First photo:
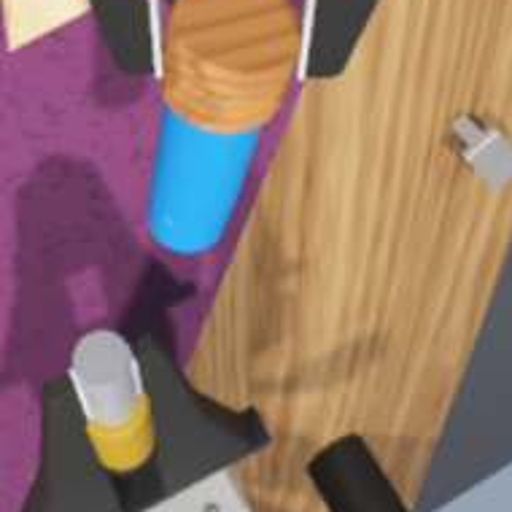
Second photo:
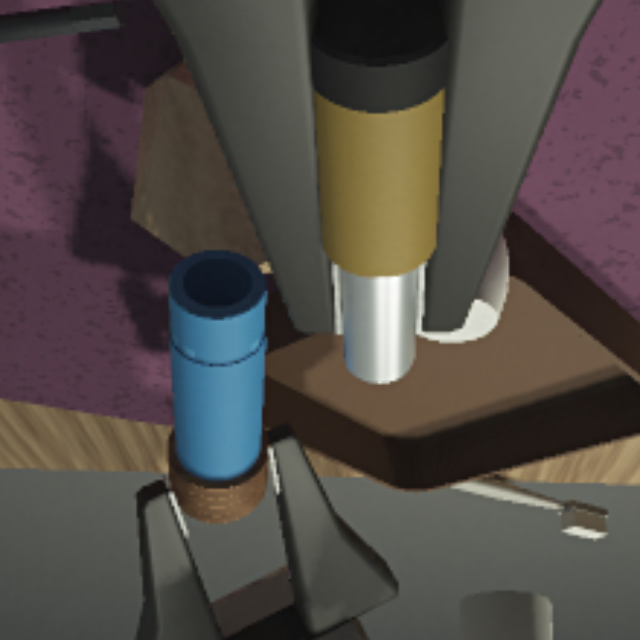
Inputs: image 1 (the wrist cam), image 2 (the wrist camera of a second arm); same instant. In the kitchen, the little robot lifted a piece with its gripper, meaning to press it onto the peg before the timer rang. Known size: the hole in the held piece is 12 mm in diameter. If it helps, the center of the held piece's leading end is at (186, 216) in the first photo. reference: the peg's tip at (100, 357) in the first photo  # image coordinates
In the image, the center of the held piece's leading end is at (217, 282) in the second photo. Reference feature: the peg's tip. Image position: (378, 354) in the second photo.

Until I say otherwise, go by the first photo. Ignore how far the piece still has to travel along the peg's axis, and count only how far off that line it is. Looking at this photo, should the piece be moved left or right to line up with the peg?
It should be moved left.

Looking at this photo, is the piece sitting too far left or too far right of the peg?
It's sitting too far right.

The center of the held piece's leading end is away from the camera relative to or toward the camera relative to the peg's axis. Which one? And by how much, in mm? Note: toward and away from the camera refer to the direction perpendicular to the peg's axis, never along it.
away, 25.9 mm

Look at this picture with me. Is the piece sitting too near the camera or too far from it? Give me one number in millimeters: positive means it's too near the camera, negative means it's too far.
-25.9 mm

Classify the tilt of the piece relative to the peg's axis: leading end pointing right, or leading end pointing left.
left

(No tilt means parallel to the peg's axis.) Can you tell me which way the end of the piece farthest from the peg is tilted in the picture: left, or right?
Right

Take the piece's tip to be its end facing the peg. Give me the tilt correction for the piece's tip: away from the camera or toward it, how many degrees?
Toward the camera, 2°

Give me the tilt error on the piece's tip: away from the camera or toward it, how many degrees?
Away from the camera, 2°
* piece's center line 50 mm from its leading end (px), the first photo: (222, 78)
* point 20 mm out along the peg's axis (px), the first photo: (89, 318)
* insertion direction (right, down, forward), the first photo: [0.00, 0.61, 0.80]
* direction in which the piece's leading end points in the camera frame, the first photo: [-0.15, 0.59, 0.80]
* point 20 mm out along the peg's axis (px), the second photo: (378, 420)
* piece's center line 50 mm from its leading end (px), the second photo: (218, 445)
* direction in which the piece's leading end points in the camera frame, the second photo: [0.10, -0.67, -0.74]
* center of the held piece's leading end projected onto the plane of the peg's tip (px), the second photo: (214, 266)
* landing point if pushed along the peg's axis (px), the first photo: (186, 225)

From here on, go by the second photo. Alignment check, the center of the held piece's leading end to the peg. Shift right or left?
right

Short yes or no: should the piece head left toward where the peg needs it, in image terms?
No

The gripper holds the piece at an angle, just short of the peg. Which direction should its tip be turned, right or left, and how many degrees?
Left, 8 degrees

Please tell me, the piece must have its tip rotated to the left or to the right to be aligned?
To the left.
